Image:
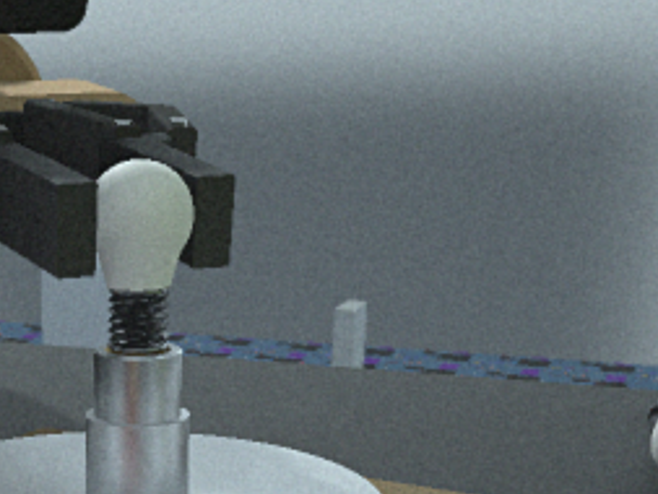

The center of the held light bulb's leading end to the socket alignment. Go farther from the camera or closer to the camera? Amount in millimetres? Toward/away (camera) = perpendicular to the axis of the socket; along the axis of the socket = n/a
Unclear from this view: somewhere between 11.0 mm closer and 2.0 mm farther. A closer look or another angle would help.
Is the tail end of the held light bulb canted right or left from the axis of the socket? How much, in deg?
0°
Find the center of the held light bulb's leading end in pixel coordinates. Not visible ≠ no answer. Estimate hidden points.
(138, 348)
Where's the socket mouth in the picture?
(138, 349)
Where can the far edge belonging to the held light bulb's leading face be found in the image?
(138, 342)
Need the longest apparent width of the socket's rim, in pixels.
66 px
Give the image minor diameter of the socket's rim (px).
13 px
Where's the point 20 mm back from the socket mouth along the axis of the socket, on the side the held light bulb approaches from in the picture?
(138, 259)
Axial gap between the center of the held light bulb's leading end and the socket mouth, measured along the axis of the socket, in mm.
0.2 mm
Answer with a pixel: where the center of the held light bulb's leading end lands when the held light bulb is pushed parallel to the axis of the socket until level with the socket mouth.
(138, 348)
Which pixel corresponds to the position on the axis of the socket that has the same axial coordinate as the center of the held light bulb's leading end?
(138, 348)
